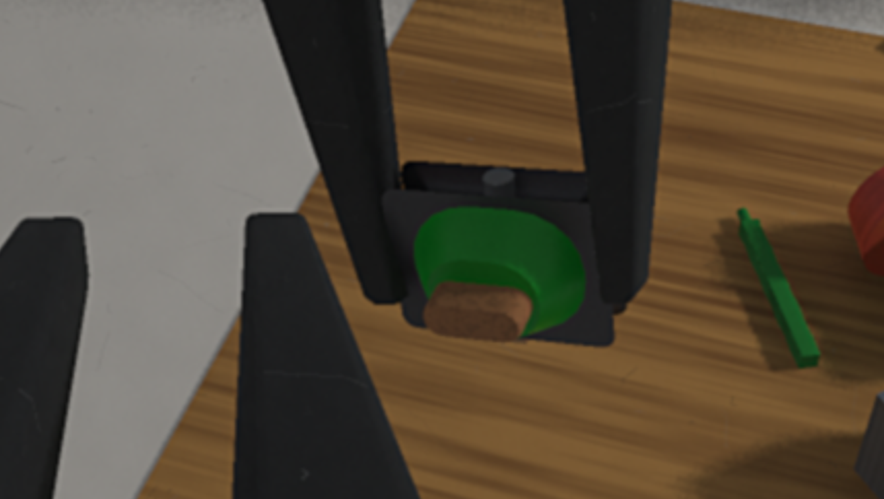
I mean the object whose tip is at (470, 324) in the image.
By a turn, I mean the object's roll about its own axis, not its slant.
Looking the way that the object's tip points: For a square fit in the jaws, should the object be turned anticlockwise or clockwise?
clockwise

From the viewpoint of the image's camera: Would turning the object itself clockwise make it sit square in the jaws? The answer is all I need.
no

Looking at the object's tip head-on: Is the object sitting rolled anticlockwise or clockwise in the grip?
clockwise
